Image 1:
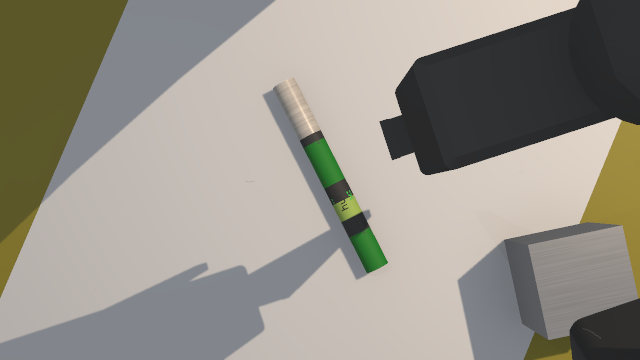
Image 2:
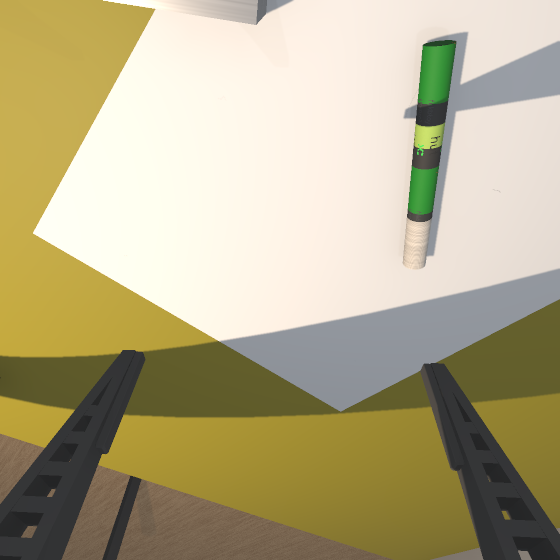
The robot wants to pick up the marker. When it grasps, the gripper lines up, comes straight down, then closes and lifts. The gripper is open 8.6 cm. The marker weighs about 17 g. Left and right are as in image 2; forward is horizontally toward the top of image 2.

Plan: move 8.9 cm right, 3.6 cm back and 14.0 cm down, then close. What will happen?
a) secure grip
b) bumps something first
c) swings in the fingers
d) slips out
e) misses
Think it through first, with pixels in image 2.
Open fingertips: (358, 227) and (489, 232)
Their height above the table: 2.0 cm
Way in: clear.
Between the pads: nothing. They close 0.4 cm short of it.
Answer: e

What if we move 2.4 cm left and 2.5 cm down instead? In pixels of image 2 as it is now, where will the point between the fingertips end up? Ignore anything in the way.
(219, 304)

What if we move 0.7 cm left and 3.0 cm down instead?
(267, 295)
